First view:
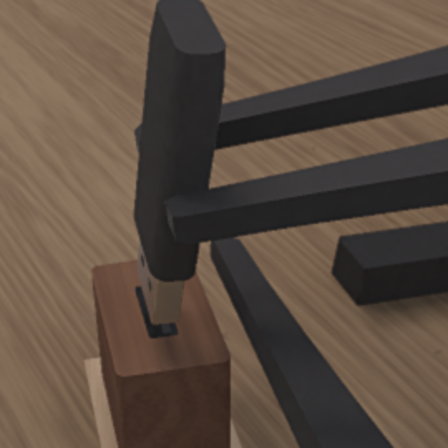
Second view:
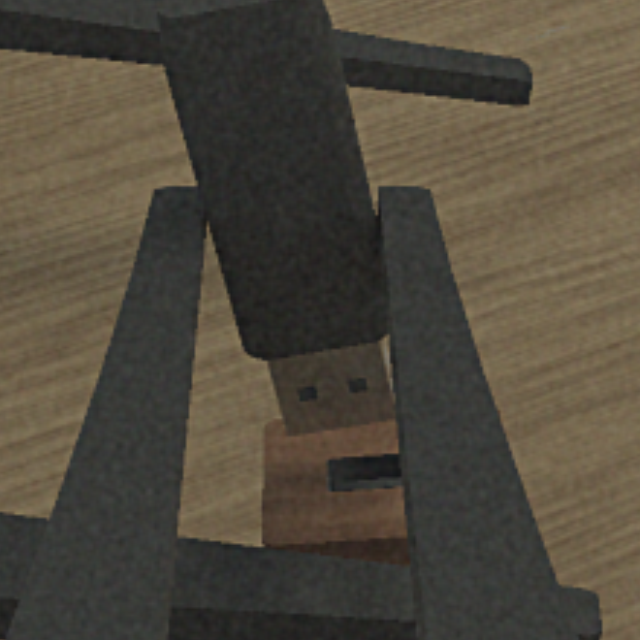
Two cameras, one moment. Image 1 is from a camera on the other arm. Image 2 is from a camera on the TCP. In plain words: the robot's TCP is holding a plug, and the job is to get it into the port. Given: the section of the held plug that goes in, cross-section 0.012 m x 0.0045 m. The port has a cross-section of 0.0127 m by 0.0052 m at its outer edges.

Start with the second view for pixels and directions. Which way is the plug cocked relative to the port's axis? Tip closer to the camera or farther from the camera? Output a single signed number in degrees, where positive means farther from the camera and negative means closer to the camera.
5.4
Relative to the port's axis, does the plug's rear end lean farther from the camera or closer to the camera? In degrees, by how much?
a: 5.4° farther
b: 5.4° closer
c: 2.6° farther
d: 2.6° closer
b
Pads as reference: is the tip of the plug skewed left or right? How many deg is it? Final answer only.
11.5° right
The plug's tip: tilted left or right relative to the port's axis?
Right
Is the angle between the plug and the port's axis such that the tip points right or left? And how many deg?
6.8° right
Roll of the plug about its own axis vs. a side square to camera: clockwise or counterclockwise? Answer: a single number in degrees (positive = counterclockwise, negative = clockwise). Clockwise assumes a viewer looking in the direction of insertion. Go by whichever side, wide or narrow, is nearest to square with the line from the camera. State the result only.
-8.2
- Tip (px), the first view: (157, 294)
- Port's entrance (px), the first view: (155, 309)
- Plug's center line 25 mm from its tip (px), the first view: (170, 183)
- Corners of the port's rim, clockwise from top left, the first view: (133, 286), (161, 282), (179, 334), (149, 339)
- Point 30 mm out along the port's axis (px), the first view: (147, 170)
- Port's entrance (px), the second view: (385, 471)
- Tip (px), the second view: (342, 413)
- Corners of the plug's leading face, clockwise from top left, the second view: (286, 407), (396, 389), (399, 420), (287, 439)
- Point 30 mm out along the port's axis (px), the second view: (366, 231)
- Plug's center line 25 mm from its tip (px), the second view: (295, 229)
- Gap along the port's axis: 7.5 mm
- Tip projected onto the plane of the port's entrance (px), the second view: (347, 470)
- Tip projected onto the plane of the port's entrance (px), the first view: (158, 327)
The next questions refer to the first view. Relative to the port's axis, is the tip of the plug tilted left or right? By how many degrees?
6.7° left
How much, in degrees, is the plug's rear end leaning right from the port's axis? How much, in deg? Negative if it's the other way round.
6.7
